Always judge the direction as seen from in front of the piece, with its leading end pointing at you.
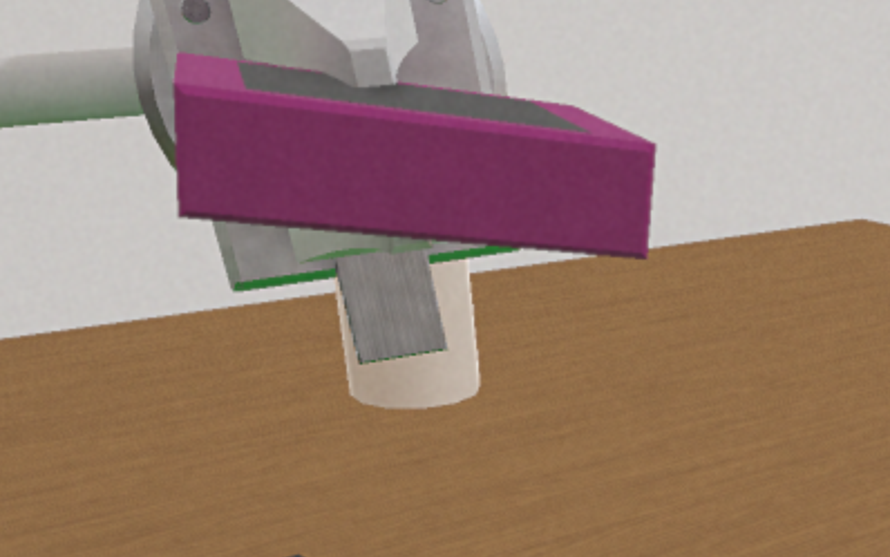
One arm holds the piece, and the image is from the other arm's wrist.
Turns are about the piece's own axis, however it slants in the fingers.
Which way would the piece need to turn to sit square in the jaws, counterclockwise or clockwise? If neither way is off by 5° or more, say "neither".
Counterclockwise
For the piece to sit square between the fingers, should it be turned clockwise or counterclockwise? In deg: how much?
Counterclockwise, 13°
